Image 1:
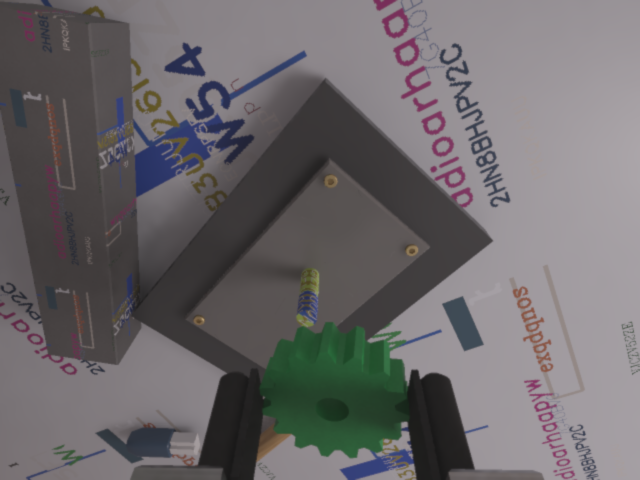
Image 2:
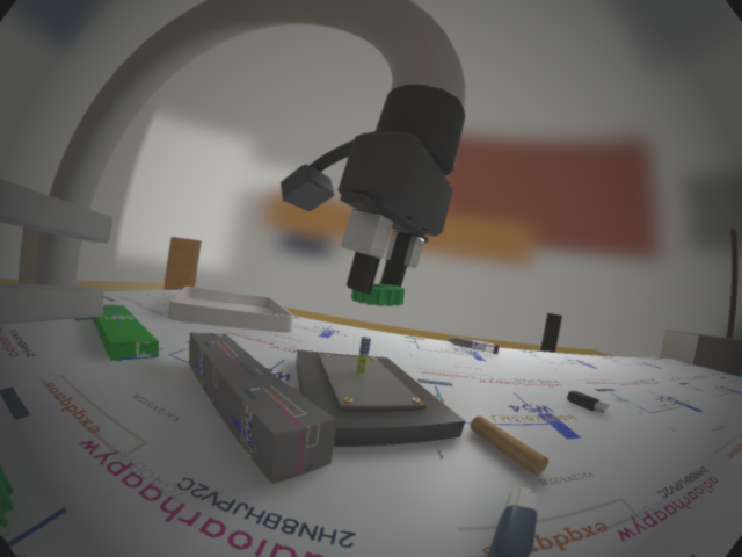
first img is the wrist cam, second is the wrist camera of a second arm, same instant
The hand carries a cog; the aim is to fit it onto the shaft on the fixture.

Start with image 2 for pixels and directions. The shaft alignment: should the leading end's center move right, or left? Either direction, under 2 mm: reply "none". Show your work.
Leading end at (377, 301), shaft at (366, 337)
Gap along the axis ≈ 28.3 mm
Pushed straight on, it lands at (371, 336)
Its miss has a component of 5.0 px right
Scale that way ≈ 1.28 px/mm
Offset = 5.0 / 1.28 = 3.9 mm
So: left

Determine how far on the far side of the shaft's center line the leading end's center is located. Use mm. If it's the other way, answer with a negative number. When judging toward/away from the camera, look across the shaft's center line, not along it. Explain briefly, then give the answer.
Image 2: leading end at (377, 301), shaft at (366, 337)
Image 1: leading end at (336, 376), shaft at (306, 318)
Let g be the gap along the axis, d the offset away from image 2's camera, and s the offset to the right in image 2
s ≈ 3.9 mm
In image 2 it looks 29.7 mm out along the axis: 0.98 g + 0.2 d = 29.7
In image 1 it looks 10.5 mm across the axis (right is positive): 0.82 d + 0.57 s = 10.5
Solving: g = 28.2 mm, d = 10.1 mm
So: +10.1

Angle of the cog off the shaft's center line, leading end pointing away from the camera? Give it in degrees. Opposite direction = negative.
+5
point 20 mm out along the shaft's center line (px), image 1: (303, 359)
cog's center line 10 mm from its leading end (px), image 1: (332, 404)
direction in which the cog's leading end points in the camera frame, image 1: [0.14, -0.46, 0.87]
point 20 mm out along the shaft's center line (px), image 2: (370, 312)
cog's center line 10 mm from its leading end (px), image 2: (378, 288)
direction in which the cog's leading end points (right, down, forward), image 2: [-0.09, 0.99, 0.09]
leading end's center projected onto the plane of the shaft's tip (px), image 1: (335, 315)

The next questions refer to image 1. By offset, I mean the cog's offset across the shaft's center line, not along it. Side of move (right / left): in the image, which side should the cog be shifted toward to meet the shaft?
Left
